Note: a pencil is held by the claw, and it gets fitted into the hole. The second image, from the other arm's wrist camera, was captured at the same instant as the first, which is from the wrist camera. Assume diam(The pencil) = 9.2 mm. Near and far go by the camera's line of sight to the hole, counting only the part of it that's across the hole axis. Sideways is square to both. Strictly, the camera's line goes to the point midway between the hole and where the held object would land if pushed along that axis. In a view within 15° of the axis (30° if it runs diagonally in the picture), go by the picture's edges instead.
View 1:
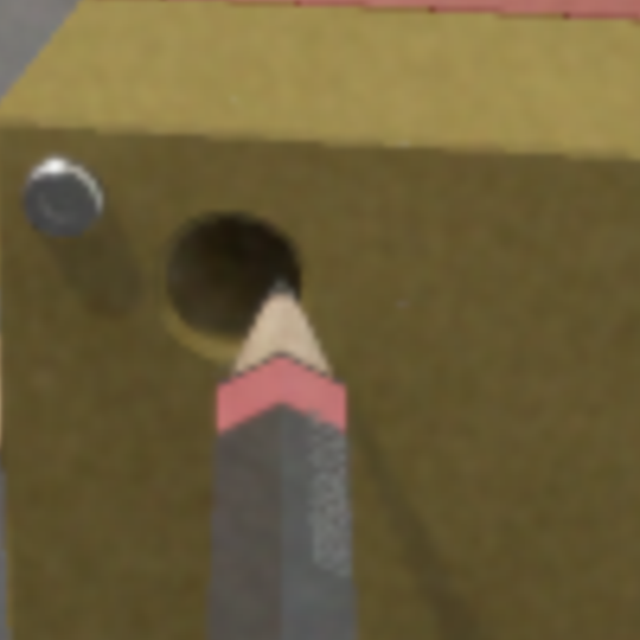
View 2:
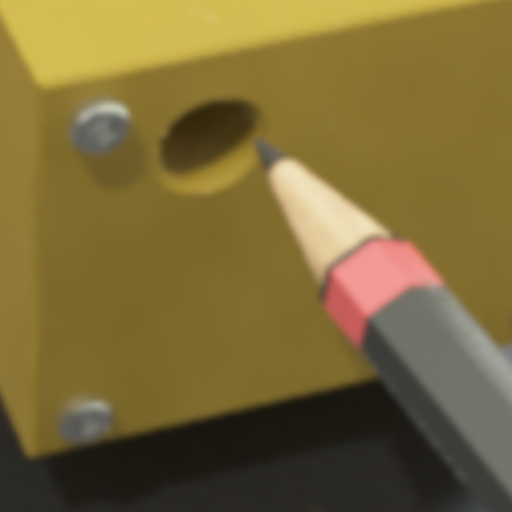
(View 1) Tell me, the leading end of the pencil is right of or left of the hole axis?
right
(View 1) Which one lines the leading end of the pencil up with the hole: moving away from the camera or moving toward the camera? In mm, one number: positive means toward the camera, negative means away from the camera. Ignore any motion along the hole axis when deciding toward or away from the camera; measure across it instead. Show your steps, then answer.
View 1: leading end at [281, 285], hole at [231, 287]
View 2: leading end at [257, 141], hole at [211, 147]
Let g be the gap along the axis, d the offset away from view 1's camera, and s the offset to the right in view 1
s ≈ 3.1 mm
In view 1 it looks -1.5 mm out along the axis: 0.41 g + 0.91 d - 0.02 s = -1.5
In view 2 it looks 1.8 mm out along the axis: 0.72 g + 0.46 d + 0.52 s = 1.8
Solving: g = 1.8 mm, d = -2.4 mm
So: -2.4
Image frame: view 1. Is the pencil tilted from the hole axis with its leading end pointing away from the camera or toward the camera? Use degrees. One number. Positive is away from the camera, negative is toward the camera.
-2
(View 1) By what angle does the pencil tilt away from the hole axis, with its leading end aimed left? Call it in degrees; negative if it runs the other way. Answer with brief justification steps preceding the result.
Leading end at [281, 285]
30 mm back along its center line: [281, 514]
If it were straight, that would be at [206, 473]
The difference has a component of 85.8 px right
At about 16.91 px/mm, that's 85.8 / 16.91 = 5.1 mm
Its back end leans asin(5.1 / 30) = 10° that way, so its leading end points left
So: 10
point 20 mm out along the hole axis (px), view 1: [179, 404]
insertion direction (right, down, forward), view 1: [0.15, -0.27, 0.95]
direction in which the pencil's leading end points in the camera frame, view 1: [0.00, -0.36, 0.93]
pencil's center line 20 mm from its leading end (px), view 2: [374, 284]
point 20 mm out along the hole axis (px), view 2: [296, 284]
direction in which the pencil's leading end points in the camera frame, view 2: [-0.41, -0.68, 0.60]
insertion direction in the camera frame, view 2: [-0.27, -0.66, 0.70]
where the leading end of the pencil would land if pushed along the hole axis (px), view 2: [249, 129]
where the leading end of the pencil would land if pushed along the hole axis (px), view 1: [285, 275]
